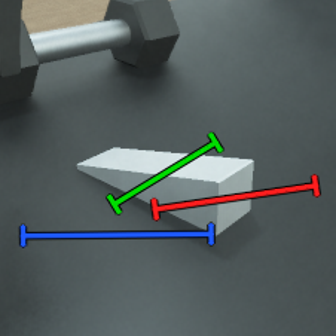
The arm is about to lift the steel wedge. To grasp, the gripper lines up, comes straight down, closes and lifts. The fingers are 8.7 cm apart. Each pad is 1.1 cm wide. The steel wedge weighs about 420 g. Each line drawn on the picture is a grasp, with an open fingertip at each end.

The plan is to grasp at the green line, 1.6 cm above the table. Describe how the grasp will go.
It's held firmly, and lifts cleanly.
